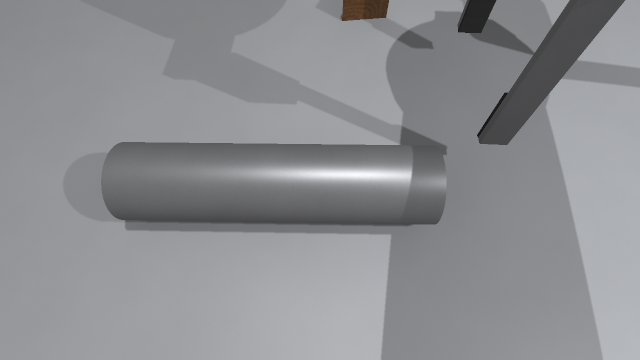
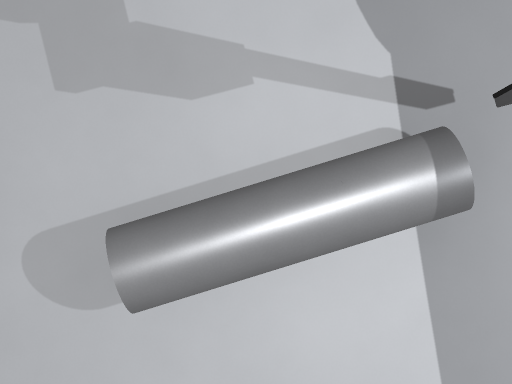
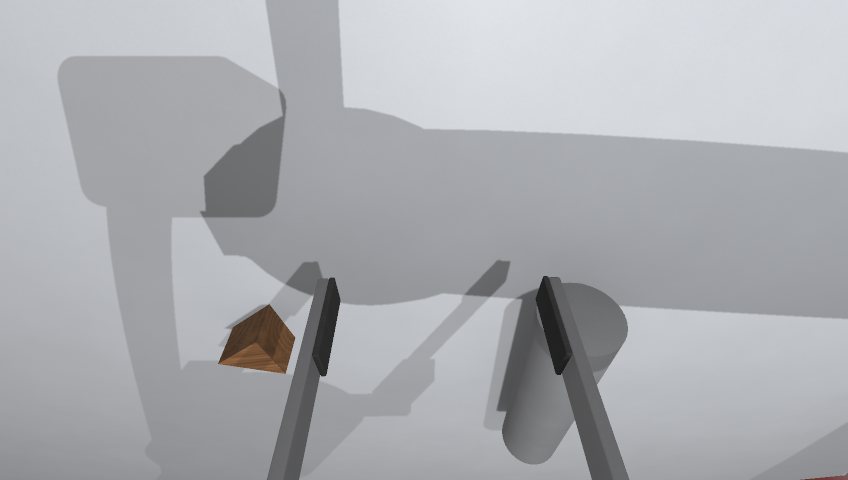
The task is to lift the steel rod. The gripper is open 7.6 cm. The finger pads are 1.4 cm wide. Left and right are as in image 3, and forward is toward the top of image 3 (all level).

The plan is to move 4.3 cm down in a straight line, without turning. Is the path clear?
No
